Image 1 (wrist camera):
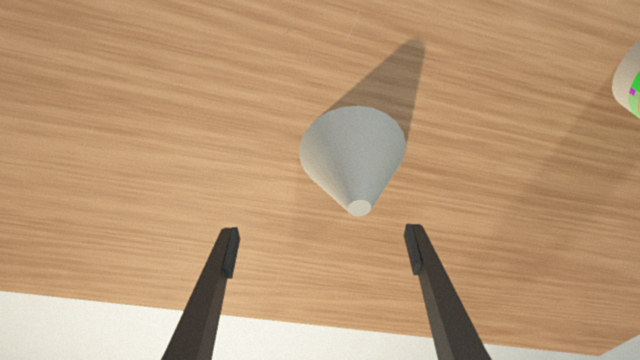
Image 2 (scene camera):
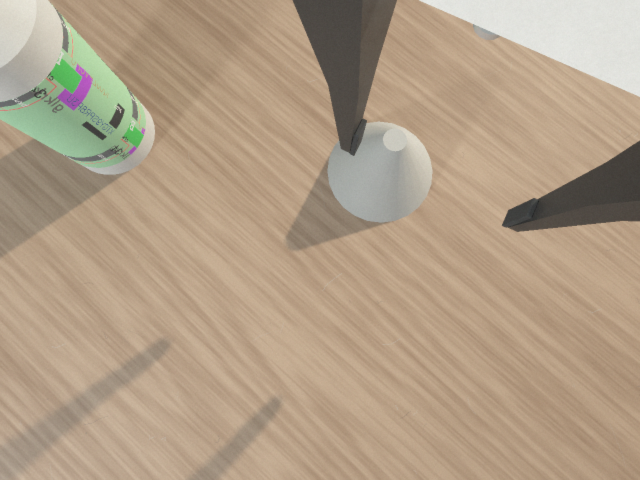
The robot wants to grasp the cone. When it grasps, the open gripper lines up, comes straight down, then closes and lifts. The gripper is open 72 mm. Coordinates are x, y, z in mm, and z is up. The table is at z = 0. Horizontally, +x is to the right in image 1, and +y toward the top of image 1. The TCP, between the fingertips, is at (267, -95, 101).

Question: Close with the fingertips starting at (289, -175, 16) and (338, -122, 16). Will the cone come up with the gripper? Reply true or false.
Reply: false
